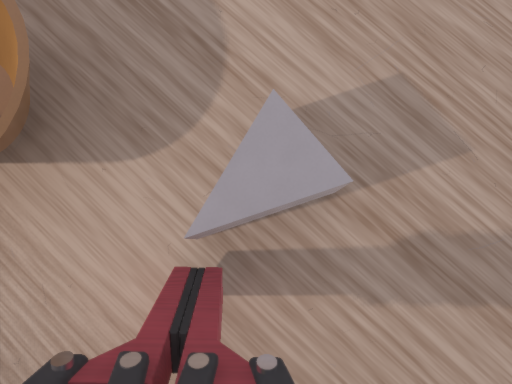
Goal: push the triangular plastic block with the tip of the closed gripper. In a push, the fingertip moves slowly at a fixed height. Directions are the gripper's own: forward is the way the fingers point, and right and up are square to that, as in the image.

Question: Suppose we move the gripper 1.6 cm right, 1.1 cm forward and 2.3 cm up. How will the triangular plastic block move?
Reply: It slides, and turns clockwise by about 20° (seen from above).

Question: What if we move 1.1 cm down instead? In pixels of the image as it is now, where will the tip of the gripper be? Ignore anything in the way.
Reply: (199, 310)

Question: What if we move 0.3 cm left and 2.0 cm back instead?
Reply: (179, 321)

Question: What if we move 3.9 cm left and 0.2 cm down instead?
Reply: (89, 288)
